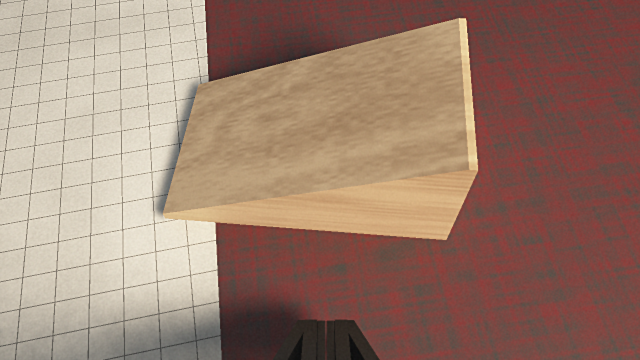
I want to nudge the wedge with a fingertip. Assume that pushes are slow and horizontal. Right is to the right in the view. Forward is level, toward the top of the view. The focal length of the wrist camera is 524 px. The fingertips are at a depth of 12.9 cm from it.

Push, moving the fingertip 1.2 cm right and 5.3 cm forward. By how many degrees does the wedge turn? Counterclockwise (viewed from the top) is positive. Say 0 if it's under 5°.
7

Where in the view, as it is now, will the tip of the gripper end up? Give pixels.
[365, 159]

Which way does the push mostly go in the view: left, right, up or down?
up

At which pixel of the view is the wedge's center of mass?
[350, 136]
